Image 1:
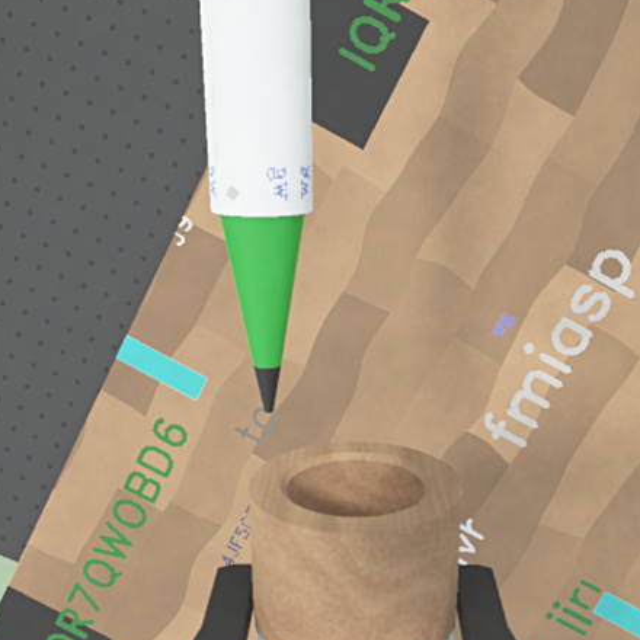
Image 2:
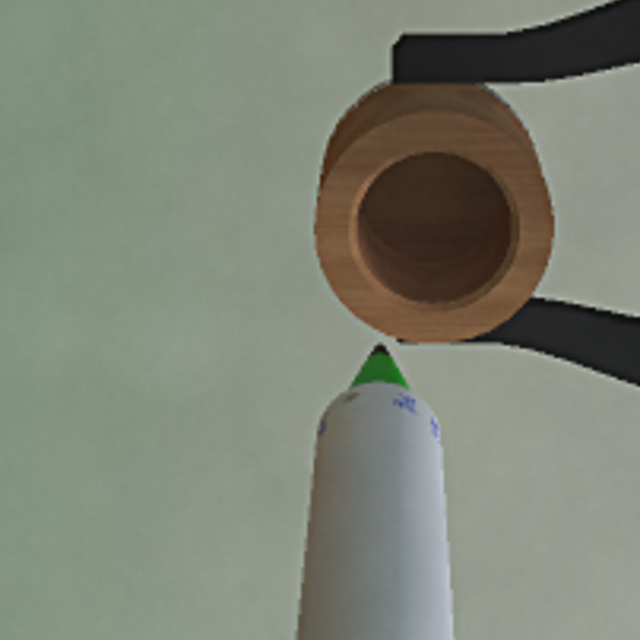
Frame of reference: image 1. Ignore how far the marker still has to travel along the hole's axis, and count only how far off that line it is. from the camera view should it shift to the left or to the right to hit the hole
to the right
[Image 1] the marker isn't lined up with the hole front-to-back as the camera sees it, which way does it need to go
forward, toward the camera
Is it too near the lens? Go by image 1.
No
